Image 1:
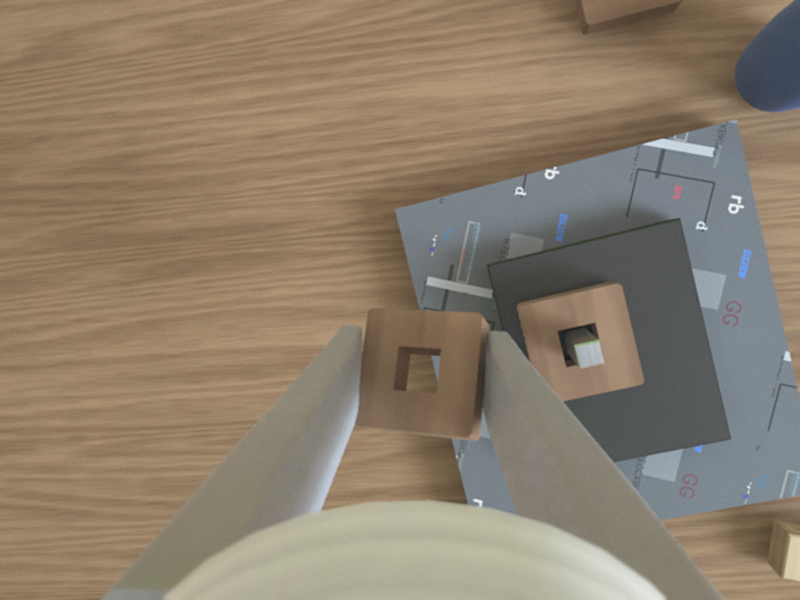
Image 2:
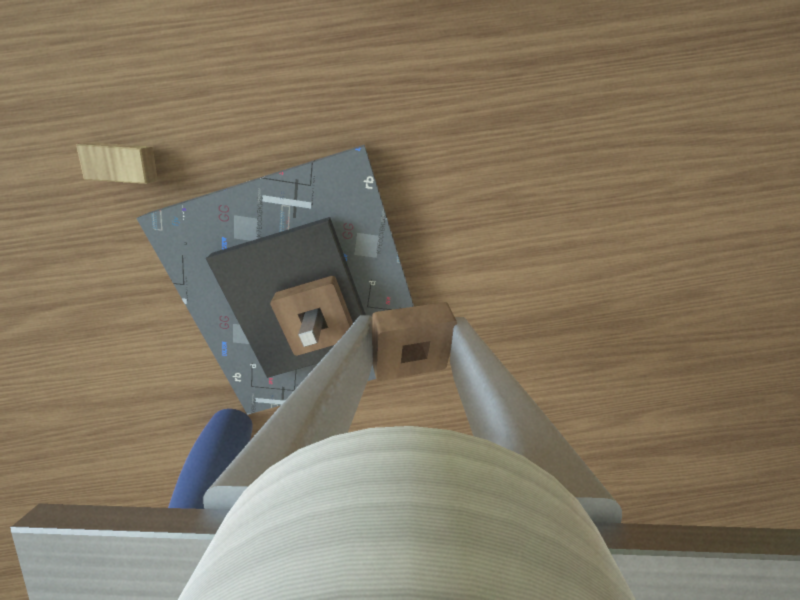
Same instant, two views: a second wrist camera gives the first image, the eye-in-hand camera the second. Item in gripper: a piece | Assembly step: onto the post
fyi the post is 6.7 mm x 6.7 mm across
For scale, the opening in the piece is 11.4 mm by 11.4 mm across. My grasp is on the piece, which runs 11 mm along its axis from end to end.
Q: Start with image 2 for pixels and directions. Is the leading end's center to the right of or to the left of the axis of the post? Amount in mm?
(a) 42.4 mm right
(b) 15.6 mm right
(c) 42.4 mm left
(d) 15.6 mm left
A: a
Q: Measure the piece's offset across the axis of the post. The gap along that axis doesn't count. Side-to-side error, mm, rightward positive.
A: 42.4 mm
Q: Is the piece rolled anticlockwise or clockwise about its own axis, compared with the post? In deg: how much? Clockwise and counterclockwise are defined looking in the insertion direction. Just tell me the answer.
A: 17 degrees clockwise
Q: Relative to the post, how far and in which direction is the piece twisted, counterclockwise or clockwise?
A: It's twisted 17° clockwise.
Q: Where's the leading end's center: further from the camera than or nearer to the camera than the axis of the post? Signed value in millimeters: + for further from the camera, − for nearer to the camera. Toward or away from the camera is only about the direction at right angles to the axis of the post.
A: -10.9
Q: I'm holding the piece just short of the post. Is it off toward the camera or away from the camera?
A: It's off toward the camera.
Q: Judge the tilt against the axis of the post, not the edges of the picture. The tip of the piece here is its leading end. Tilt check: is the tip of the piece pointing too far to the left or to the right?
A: left
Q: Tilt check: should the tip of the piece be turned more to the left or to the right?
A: right
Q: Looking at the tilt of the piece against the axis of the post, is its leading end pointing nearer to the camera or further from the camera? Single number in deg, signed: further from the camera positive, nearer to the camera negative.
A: -19
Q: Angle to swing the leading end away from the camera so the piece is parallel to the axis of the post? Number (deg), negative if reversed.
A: +19
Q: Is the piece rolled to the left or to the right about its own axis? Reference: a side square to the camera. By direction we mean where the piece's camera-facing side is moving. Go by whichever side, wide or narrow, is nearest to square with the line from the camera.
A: Right
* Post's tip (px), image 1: (589, 354)
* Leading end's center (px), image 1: (428, 376)
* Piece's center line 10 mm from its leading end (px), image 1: (417, 369)
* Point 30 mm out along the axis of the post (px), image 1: (610, 376)
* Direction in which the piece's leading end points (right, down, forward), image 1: [0.30, 0.28, 0.91]
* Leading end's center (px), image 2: (408, 332)
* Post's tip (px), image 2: (308, 339)
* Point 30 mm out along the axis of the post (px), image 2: (296, 379)
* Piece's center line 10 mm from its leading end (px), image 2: (414, 351)
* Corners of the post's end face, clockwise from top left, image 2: (299, 335), (311, 332), (316, 342), (304, 346)
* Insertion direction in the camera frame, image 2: [-0.06, -0.40, 0.91]
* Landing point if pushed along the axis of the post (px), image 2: (406, 322)
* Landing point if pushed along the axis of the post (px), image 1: (431, 370)
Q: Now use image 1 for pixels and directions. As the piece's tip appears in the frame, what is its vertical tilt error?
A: Tip tilted down
